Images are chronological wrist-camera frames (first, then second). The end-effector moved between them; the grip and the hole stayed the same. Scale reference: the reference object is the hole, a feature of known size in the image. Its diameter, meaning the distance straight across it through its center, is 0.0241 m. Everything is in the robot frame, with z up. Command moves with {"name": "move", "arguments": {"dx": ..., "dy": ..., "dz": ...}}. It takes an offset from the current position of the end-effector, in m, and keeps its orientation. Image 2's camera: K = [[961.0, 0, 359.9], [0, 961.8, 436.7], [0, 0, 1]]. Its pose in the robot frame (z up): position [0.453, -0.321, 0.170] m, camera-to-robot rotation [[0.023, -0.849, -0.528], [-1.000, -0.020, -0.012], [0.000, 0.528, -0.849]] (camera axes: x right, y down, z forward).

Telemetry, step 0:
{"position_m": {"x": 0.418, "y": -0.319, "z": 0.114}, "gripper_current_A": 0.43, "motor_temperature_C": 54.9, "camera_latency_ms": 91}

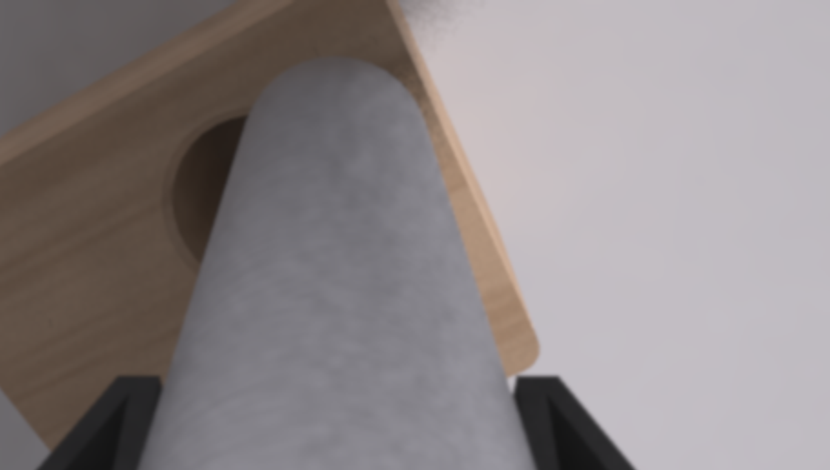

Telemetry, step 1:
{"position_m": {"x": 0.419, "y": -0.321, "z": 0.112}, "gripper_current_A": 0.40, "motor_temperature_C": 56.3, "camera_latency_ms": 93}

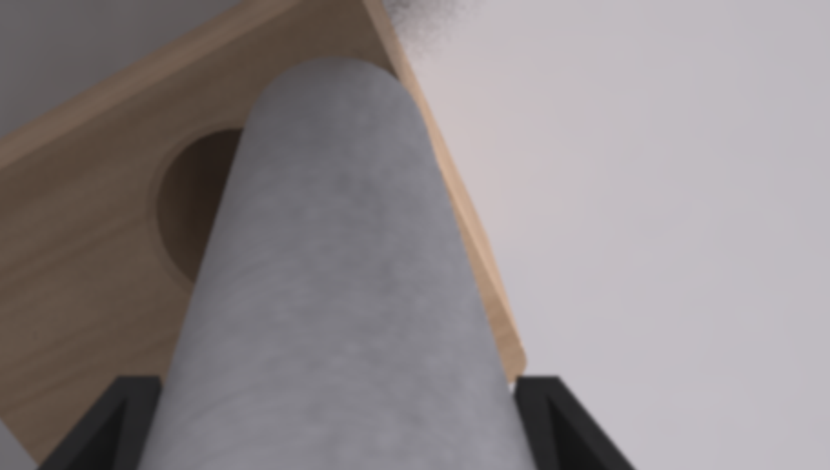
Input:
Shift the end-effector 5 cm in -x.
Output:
{"name": "move", "arguments": {"dx": -0.050, "dy": 0.000, "dz": 0.000}}
